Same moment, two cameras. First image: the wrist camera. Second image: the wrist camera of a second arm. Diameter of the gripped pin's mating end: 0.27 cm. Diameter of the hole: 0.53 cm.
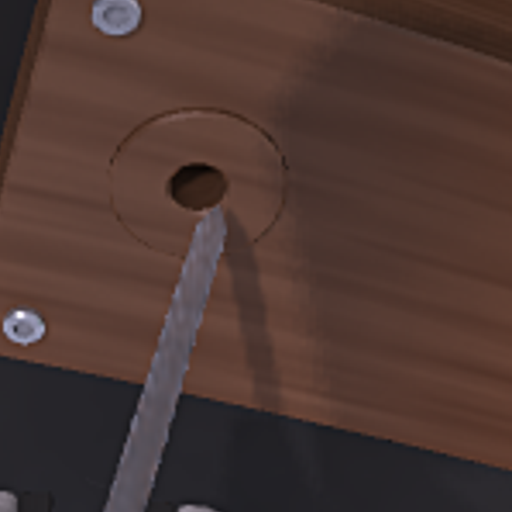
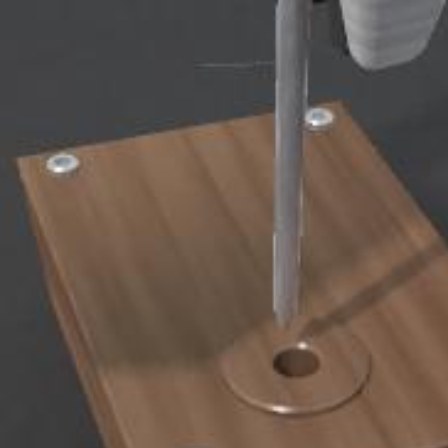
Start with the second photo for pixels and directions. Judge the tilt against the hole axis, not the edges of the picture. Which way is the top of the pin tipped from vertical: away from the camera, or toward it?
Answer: toward
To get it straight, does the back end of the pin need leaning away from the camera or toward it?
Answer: Away from the camera
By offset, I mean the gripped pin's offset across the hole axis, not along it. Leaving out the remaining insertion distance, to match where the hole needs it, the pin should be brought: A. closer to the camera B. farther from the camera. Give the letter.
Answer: A
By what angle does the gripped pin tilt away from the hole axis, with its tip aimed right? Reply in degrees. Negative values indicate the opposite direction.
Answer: -4
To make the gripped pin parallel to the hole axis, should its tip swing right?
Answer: yes
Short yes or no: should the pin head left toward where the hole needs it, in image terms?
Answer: No
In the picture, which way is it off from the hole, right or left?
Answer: left
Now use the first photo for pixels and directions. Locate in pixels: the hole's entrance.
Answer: [198, 189]
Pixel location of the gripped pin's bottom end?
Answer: [218, 206]
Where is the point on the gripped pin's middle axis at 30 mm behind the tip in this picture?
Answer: [154, 412]
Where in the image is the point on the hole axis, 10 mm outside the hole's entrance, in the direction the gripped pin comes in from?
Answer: [200, 252]
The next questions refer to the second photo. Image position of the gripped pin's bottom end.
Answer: [284, 331]
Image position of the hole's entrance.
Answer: [296, 360]
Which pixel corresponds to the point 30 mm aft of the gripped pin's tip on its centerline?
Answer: [291, 108]
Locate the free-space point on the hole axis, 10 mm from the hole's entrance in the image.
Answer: [292, 287]
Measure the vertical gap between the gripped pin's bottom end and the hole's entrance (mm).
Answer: 3.1 mm
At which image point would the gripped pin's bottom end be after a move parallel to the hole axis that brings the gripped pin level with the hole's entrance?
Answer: [285, 352]
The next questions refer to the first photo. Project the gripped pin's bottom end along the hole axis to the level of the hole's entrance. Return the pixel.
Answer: [217, 188]
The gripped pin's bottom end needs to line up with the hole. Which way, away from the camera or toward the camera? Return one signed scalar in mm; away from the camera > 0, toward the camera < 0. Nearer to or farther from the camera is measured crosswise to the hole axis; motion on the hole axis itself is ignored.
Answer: 0.1
